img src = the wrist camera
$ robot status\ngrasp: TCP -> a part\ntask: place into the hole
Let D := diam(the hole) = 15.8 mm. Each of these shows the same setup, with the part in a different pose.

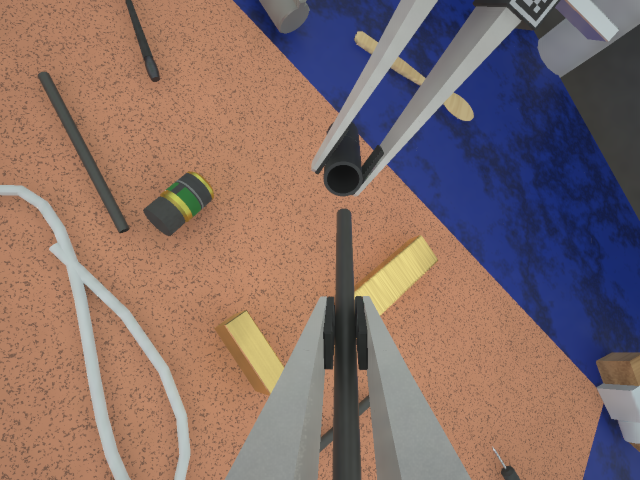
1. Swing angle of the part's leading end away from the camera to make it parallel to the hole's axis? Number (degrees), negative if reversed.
0
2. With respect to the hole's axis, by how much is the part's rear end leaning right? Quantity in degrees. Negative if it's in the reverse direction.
0
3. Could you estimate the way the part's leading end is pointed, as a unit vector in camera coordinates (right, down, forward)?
[0.04, -0.61, 0.79]
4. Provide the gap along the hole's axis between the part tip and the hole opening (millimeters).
27 mm

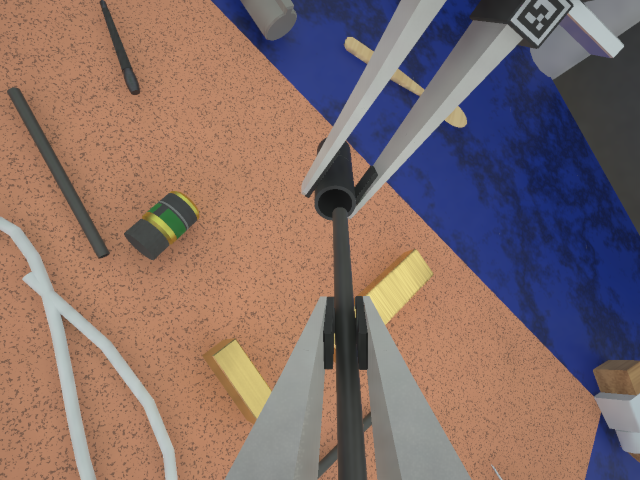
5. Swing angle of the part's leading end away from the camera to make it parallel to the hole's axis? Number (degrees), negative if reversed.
0
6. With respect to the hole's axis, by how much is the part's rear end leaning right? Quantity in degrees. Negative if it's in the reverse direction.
0
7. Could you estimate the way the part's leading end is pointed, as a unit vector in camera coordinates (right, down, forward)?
[0.01, -0.62, 0.79]
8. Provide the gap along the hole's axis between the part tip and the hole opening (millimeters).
10 mm

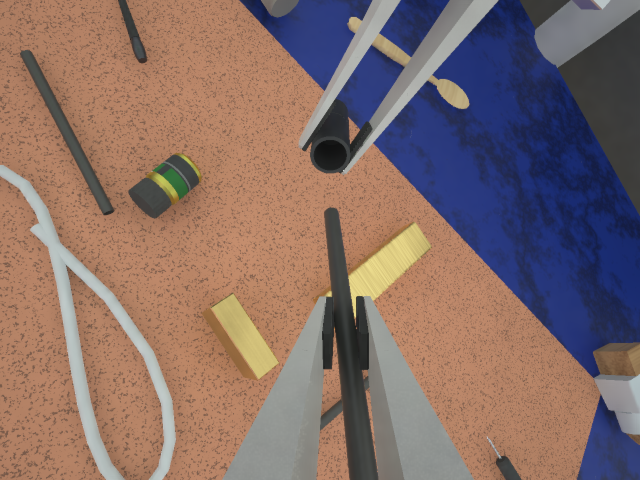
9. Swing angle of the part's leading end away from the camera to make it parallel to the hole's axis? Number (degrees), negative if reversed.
0
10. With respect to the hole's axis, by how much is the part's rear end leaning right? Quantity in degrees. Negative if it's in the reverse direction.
5
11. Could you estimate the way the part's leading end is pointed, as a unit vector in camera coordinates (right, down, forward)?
[-0.05, -0.61, 0.79]
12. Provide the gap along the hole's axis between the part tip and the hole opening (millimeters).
29 mm

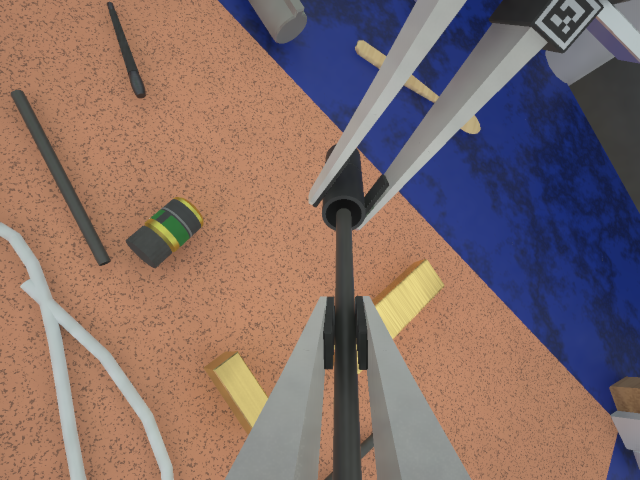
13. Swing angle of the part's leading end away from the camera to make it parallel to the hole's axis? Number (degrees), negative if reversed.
0
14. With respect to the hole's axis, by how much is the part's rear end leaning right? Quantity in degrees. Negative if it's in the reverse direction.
0
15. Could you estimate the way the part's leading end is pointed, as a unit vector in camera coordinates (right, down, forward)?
[0.04, -0.61, 0.79]
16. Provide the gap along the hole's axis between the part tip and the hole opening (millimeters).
0 mm

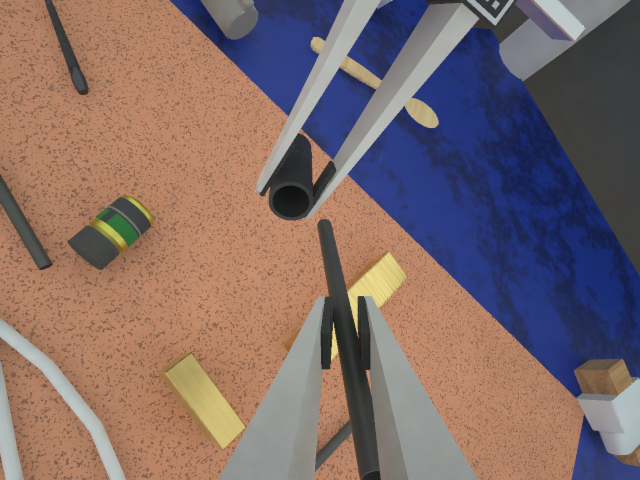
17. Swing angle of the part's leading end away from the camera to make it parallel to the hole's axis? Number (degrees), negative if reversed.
-4
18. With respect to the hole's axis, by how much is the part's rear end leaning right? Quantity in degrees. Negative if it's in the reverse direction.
3
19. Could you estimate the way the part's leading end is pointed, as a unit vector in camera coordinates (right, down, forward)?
[-0.09, -0.53, 0.84]
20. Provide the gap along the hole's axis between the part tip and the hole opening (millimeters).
0 mm

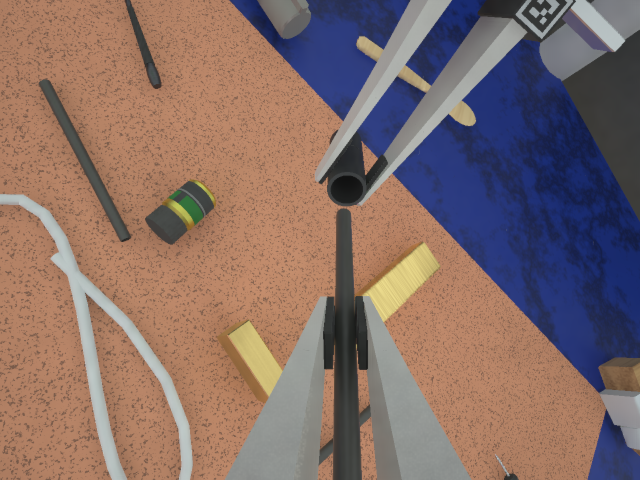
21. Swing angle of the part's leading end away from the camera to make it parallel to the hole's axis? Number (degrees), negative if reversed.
0
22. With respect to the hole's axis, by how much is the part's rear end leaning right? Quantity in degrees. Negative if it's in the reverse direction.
0
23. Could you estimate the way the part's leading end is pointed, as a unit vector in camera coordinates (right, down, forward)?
[0.04, -0.61, 0.79]
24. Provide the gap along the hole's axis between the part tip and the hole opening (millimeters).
22 mm
